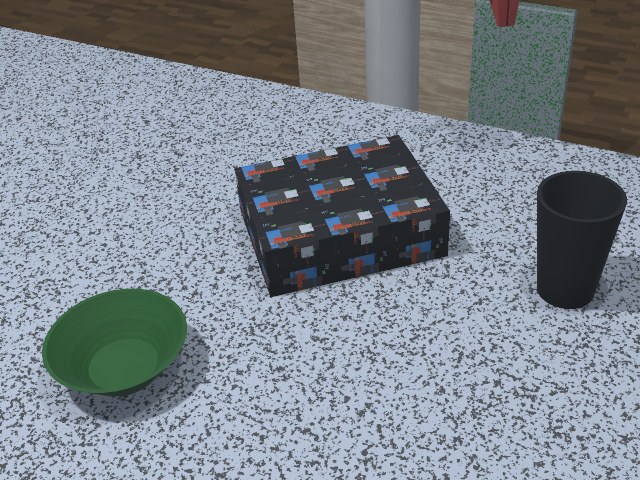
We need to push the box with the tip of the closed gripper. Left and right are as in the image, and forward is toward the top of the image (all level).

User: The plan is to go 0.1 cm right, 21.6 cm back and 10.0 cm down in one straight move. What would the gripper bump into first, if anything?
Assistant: The cup
